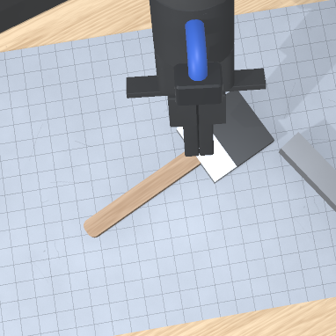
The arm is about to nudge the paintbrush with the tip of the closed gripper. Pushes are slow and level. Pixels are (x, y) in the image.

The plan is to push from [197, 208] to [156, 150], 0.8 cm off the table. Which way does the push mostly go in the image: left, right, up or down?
up

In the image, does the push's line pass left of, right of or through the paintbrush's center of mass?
Left of it

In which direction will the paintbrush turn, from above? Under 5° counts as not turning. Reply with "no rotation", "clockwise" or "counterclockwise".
clockwise
